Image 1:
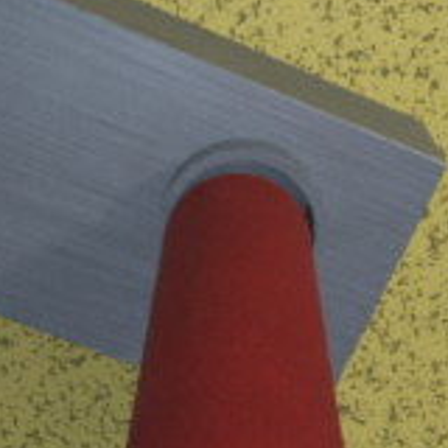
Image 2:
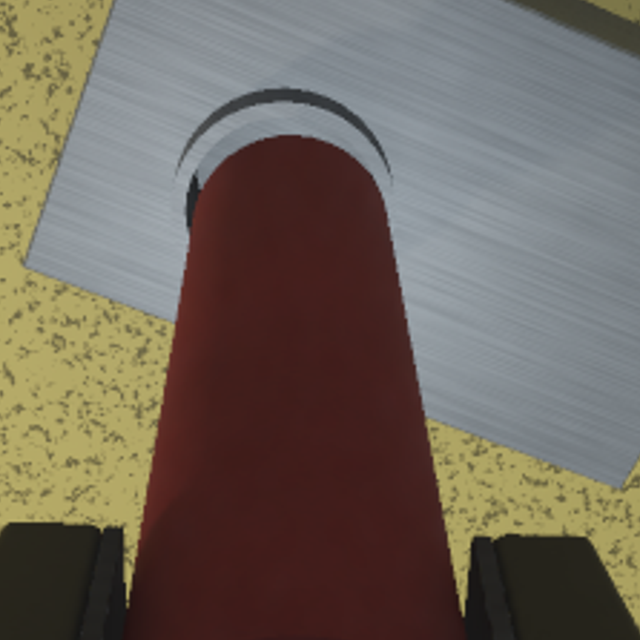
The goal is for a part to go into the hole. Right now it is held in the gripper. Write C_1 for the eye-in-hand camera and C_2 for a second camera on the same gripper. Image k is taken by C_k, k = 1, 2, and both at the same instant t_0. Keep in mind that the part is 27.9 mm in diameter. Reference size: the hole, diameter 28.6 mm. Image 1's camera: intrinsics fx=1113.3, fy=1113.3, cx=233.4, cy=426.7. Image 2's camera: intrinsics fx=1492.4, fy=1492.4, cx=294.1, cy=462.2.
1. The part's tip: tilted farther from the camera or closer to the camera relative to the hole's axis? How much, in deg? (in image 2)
0.3° farther

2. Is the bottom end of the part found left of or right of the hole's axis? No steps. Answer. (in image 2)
right

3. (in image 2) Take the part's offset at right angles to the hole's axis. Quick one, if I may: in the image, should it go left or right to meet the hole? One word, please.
left
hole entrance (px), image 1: (242, 232)
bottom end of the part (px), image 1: (236, 245)
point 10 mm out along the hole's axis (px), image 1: (242, 250)
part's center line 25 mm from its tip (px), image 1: (236, 295)
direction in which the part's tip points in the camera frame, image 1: [0.01, -0.49, 0.87]
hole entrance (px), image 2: (283, 214)
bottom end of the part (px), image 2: (290, 231)
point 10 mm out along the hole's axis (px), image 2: (282, 237)
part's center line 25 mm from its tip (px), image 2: (291, 296)
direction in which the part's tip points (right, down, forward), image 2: [-0.01, -0.47, 0.88]
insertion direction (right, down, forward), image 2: [0.00, -0.47, 0.88]
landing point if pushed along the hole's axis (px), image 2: (290, 214)
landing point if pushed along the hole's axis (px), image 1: (236, 232)
